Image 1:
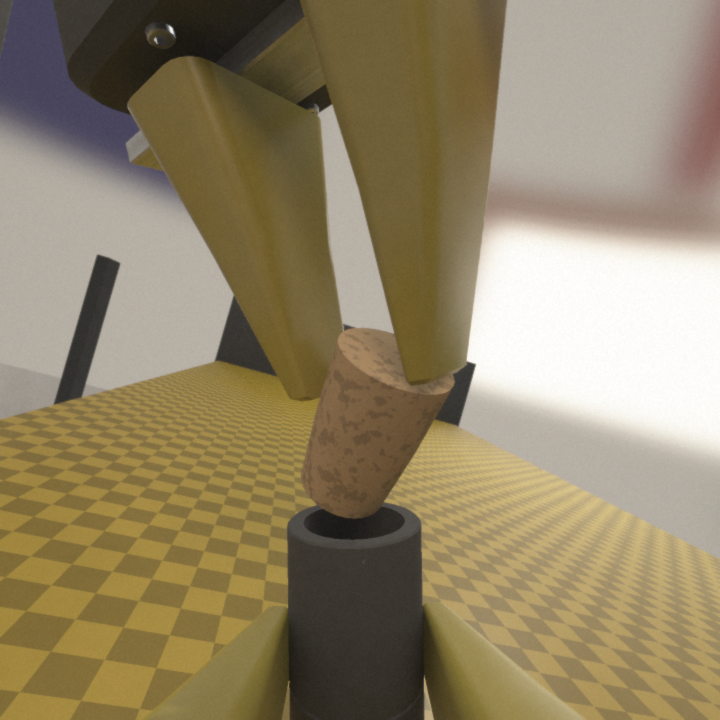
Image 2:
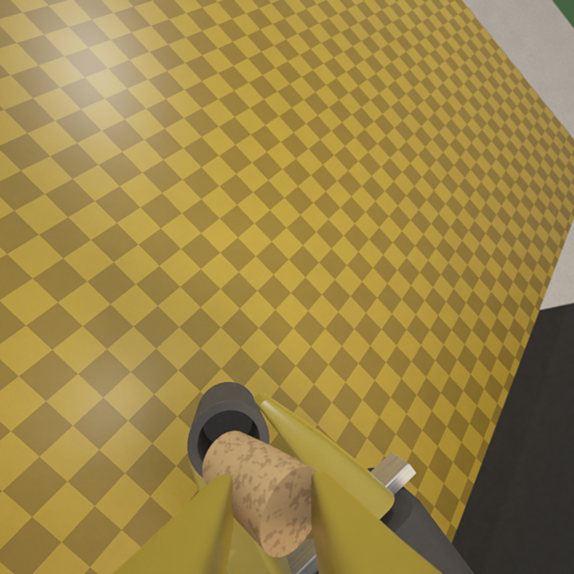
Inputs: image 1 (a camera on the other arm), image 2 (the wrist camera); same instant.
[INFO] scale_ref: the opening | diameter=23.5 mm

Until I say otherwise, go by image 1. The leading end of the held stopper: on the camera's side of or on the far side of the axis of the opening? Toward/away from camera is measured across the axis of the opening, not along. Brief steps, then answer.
Image 1: leading end at x=343, y=483, opening at x=354, y=519
Image 2: leading end at x=227, y=459, opening at x=229, y=442
Let g be the gap along the axis, d the offset away from image 1's camera, and s the offset to the right in image 1
s ≈ -2.4 mm
In image 1 it looks 7.9 mm out along the axis: 0.94 g + 0.33 d = 7.9
In image 2 it looks 5.5 mm out along the axis: 0.29 g - 0.8 d - 0.52 s = 5.5
Solving: g = 9.1 mm, d = -2.0 mm
Answer: Camera's side
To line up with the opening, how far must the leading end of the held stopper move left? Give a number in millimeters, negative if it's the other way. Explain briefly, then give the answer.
Leading end at x=343, y=483, opening at x=354, y=519
Gap along the axis ≈ 9.1 mm
Pushed straight in, it lands at x=343, y=523
Its miss has a component of 10.5 px left
Scale that way ≈ 4.35 px/mm
Offset = 10.5 / 4.35 = 2.4 mm
Answer: -2.4
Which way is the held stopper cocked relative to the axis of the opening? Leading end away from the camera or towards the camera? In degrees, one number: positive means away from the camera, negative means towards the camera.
28
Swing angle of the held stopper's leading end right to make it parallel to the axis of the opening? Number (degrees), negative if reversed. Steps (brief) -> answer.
Leading end at x=343, y=483
30 mm back along its center line: x=389, y=374
If it were straight, that would be at x=341, y=351
The difference has a component of 45.6 px right
At about 4.67 px/mm, that's 45.6 / 4.67 = 9.8 mm
Its rear end leans asin(9.8 / 30) = 19° that way, so its leading end points left
Answer: 19
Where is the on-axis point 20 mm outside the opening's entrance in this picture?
x=352, y=433
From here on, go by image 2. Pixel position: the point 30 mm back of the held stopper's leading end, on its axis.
x=284, y=503
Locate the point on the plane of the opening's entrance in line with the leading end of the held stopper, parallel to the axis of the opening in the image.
x=227, y=450
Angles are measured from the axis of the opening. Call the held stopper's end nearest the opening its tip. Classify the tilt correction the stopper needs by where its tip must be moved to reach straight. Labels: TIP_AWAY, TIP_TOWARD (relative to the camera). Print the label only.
TIP_AWAY
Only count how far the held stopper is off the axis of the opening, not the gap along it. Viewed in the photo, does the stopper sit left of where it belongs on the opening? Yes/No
Yes
